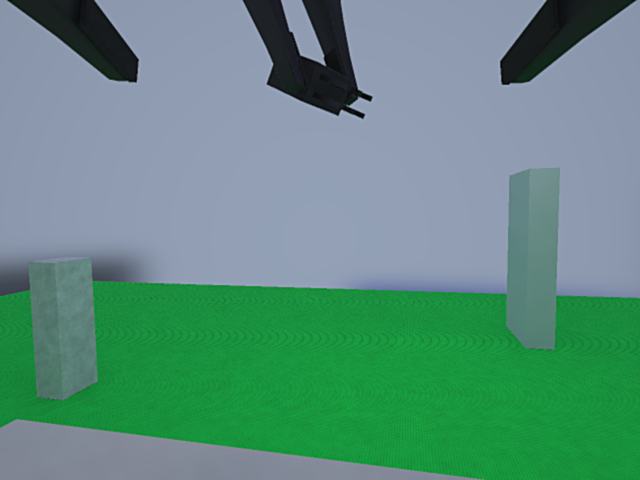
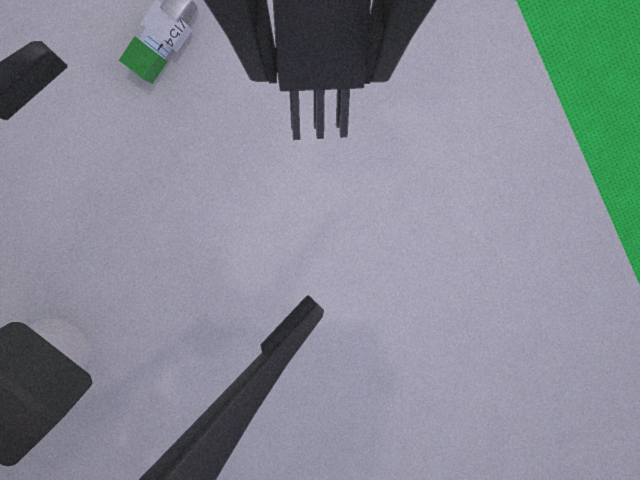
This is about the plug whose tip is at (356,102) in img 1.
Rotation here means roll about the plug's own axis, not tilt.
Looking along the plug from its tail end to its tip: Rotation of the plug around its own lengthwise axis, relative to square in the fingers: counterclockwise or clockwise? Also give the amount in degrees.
7.4 degrees counterclockwise
